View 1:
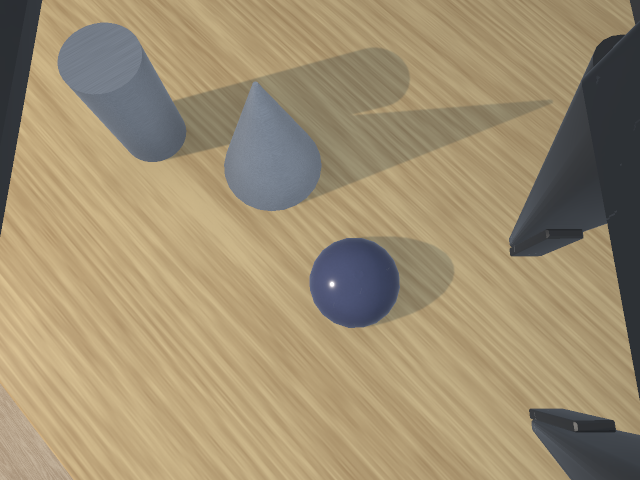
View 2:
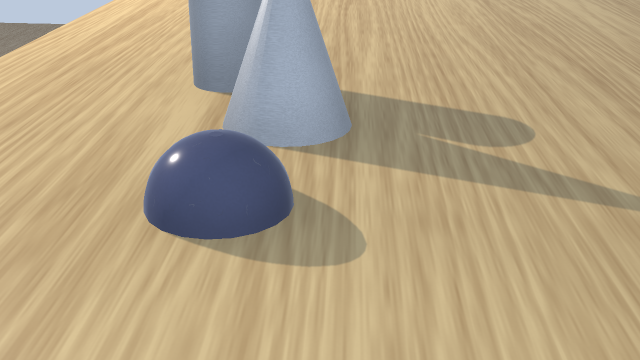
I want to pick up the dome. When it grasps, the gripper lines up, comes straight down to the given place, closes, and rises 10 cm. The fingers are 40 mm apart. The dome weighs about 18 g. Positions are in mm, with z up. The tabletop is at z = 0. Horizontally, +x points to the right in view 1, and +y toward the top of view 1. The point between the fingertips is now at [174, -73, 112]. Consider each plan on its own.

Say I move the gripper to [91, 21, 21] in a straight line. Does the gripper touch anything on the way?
Yes

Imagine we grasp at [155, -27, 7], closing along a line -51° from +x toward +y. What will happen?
A finger catches its edge, and pushes it aside.

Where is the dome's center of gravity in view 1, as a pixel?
[355, 279]
